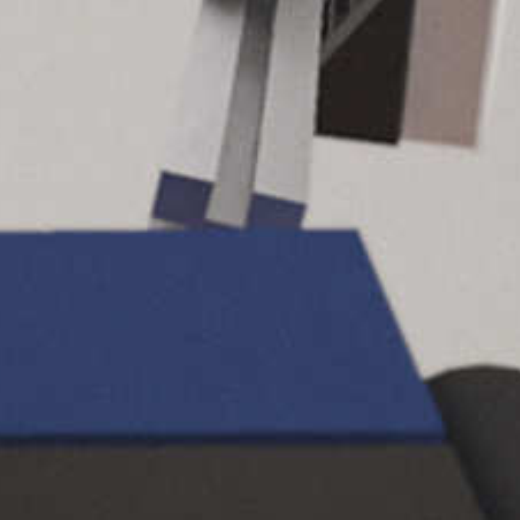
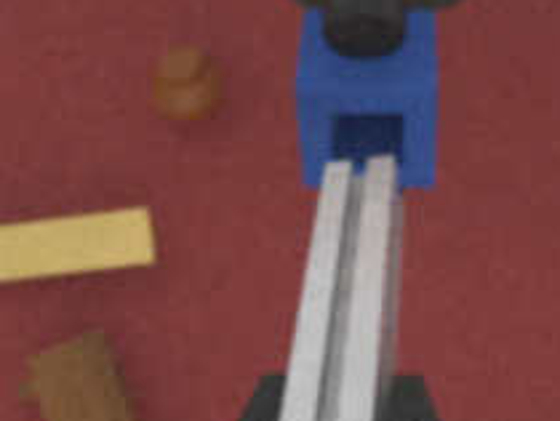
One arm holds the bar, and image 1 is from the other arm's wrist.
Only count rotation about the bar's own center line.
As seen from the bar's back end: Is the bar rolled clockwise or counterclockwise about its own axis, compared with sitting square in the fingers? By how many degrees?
9 deg counterclockwise

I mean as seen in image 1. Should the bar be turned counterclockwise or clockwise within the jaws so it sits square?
Counterclockwise

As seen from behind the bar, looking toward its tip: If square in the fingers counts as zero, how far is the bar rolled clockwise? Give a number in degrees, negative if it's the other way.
-9

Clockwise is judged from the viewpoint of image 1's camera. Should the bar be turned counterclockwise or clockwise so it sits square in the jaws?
Counterclockwise

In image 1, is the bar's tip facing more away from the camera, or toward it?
Toward
